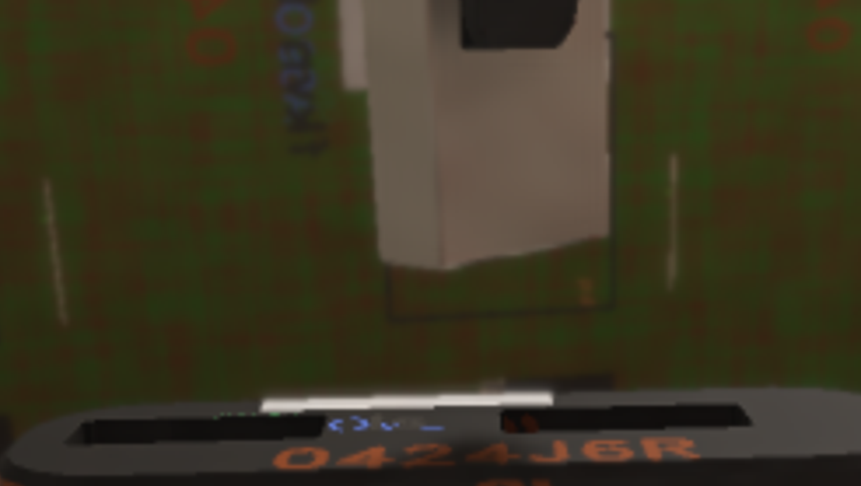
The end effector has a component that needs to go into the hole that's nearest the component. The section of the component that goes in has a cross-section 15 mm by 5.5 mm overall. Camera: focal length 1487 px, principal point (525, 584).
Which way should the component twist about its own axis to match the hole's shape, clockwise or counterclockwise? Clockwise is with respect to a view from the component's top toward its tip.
Clockwise

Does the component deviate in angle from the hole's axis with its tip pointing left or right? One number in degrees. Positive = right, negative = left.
1

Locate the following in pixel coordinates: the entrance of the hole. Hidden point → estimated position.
(623, 417)

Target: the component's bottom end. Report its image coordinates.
(499, 249)

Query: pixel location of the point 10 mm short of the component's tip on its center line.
(491, 74)

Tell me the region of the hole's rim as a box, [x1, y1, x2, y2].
[498, 403, 756, 433]

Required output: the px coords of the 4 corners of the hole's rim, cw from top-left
(498, 409), (738, 403), (756, 426), (501, 433)

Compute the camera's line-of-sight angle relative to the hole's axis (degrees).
76°

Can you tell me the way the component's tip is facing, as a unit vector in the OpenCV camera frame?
[0.04, 0.93, 0.36]

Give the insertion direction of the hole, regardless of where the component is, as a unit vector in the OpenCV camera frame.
[0.02, 0.94, 0.35]

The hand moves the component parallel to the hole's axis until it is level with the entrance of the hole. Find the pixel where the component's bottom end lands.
(502, 421)
